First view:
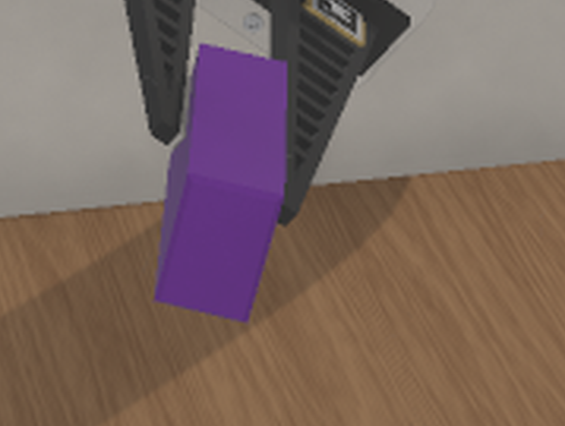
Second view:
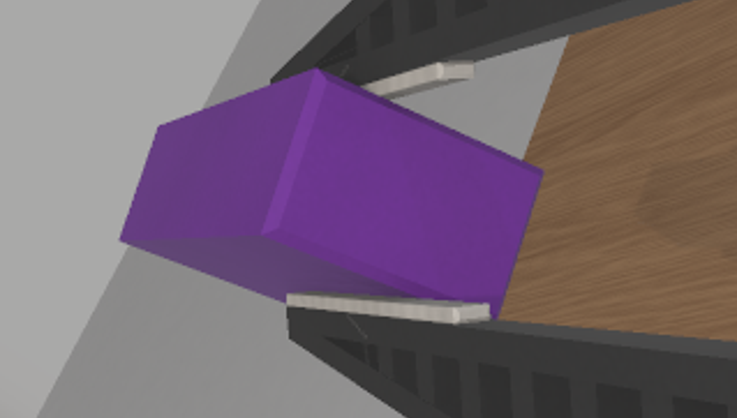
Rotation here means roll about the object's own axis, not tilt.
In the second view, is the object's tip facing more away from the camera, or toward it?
Away

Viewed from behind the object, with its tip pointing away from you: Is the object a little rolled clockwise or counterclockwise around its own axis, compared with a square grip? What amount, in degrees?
Clockwise, 24.4°
